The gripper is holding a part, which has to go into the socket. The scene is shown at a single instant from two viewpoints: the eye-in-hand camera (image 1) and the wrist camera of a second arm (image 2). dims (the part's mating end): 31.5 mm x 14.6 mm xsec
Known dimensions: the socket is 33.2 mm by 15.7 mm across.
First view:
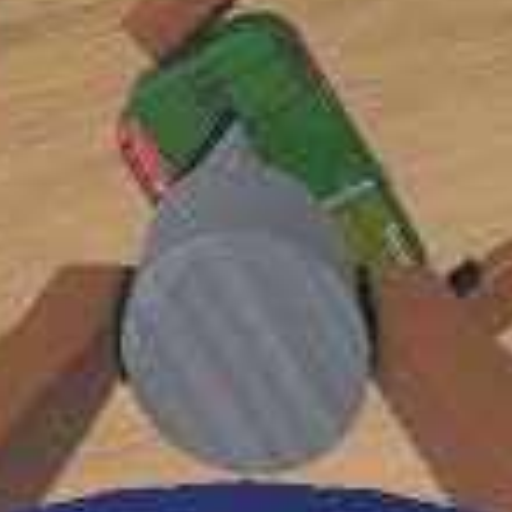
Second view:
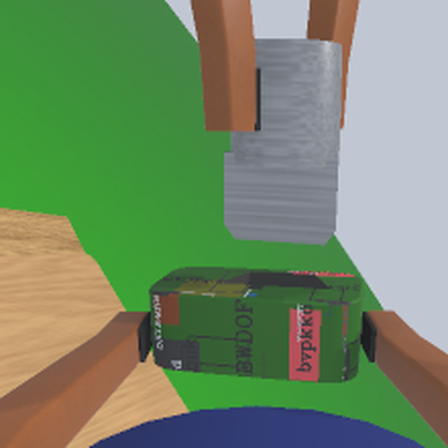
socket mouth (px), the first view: [242, 213]
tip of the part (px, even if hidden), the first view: [246, 223]
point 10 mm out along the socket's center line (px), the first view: [241, 232]
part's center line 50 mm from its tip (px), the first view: [246, 340]
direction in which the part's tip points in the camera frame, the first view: [0.01, -0.31, 0.95]
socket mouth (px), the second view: [278, 279]
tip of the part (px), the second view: [283, 237]
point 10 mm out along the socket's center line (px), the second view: [278, 246]
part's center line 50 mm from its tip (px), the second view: [286, 63]
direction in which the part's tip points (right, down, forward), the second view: [-0.01, 0.94, 0.34]
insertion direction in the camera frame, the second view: [0.01, 0.95, 0.30]
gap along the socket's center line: 0.013 m
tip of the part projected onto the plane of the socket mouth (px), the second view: [282, 281]
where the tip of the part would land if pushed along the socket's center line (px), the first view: [248, 197]
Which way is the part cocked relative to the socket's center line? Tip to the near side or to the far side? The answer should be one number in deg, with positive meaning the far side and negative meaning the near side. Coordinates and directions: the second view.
2
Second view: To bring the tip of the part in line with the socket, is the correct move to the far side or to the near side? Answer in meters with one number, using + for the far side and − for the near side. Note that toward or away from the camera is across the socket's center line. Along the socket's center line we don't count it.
0.002
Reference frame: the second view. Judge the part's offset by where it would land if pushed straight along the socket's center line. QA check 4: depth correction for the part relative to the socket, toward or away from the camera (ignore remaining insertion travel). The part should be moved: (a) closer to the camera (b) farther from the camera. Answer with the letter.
b
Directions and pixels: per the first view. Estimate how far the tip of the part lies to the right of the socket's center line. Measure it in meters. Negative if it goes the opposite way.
0.001
